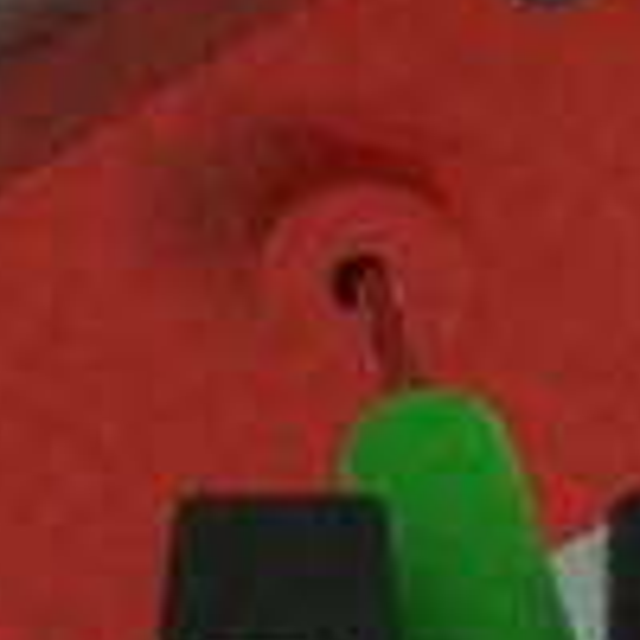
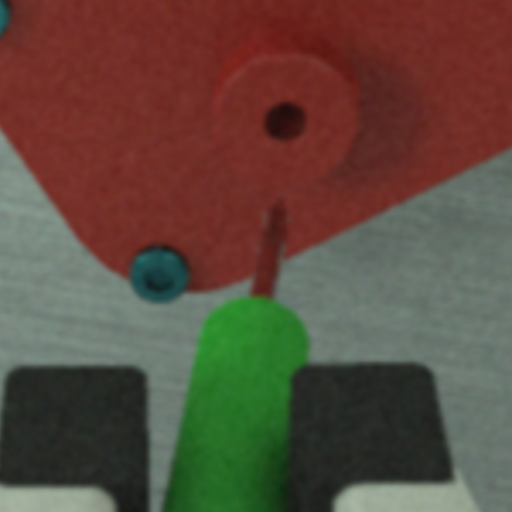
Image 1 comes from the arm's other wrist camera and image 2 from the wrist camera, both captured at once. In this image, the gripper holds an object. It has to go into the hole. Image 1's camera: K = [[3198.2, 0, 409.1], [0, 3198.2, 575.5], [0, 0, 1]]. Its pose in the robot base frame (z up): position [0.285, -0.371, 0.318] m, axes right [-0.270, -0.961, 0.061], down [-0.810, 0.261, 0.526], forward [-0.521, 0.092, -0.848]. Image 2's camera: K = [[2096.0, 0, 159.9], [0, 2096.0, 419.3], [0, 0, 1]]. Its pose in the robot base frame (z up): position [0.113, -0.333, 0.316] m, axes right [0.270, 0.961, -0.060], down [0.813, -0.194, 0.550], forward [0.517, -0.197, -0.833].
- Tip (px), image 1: (370, 266)
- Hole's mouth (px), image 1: (360, 284)
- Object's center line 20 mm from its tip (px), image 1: (414, 420)
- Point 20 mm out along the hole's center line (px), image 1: (377, 439)
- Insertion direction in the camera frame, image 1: [-0.06, -0.53, 0.85]
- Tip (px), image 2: (280, 199)
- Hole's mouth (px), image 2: (286, 123)
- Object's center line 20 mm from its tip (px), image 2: (260, 311)
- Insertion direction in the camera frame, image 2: [0.06, -0.55, 0.83]
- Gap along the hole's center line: 6.7 mm
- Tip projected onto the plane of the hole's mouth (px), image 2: (281, 166)
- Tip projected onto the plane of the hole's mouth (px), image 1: (365, 218)

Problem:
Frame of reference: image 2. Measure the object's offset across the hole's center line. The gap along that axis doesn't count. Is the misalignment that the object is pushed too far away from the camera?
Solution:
Yes

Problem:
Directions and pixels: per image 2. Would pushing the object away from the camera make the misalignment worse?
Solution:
Yes

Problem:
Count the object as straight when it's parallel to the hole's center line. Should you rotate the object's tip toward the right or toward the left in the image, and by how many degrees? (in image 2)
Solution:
Toward the left, 4.1°

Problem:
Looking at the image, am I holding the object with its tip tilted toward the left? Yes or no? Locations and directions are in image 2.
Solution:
No
